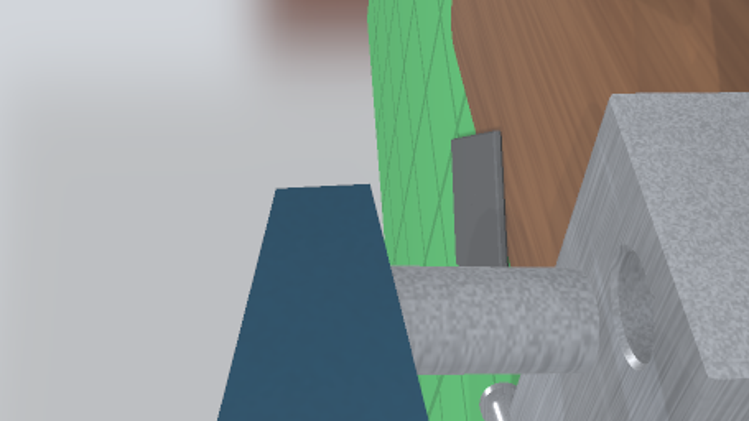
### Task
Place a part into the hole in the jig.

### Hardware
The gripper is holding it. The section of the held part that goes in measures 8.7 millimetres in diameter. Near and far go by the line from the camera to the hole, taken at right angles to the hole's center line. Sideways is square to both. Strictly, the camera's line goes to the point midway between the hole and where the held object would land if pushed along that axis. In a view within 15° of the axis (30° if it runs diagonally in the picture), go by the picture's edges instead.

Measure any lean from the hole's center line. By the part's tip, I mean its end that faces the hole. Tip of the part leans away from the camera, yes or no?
Yes

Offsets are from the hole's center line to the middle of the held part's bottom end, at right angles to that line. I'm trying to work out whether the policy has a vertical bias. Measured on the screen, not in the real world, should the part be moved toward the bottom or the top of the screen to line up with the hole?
Top

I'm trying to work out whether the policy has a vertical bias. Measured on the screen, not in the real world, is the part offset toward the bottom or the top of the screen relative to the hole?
Bottom
